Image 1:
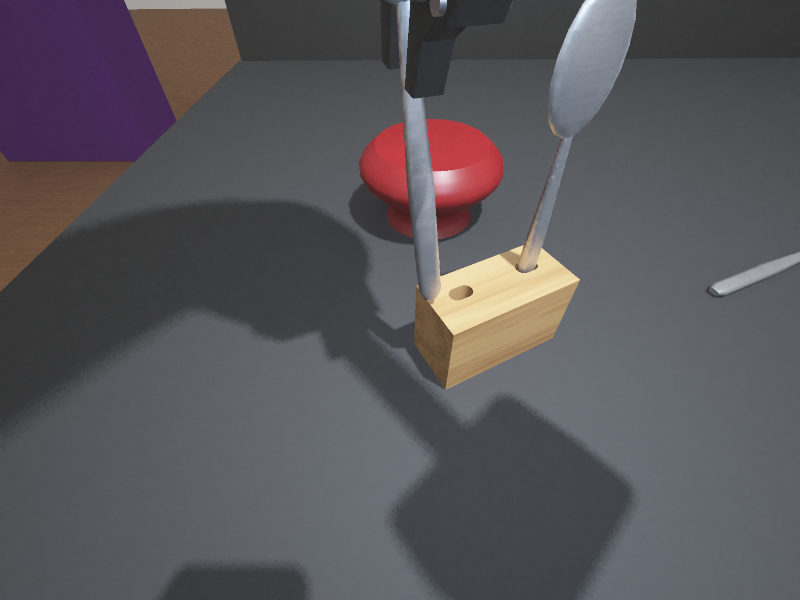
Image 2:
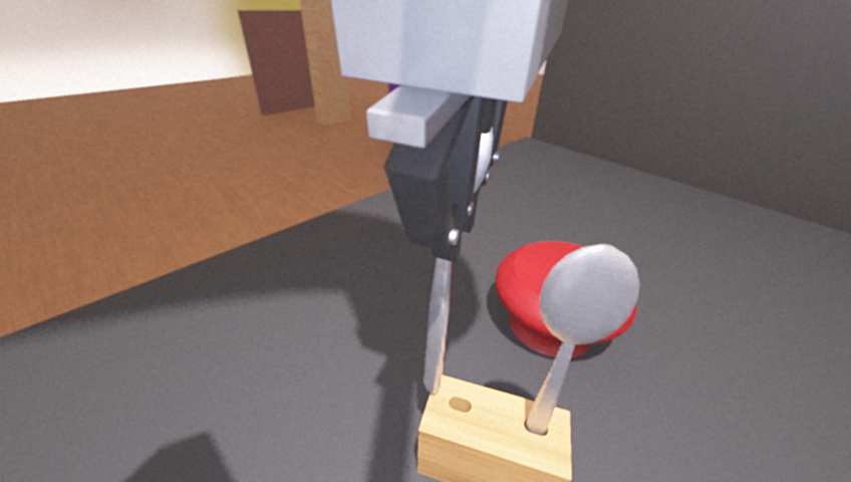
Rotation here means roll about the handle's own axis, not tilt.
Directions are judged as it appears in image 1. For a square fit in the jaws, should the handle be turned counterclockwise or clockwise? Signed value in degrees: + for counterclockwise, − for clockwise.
12.4

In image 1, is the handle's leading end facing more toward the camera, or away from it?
away

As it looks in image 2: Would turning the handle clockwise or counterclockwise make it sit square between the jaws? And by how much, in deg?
counterclockwise, 12.4°
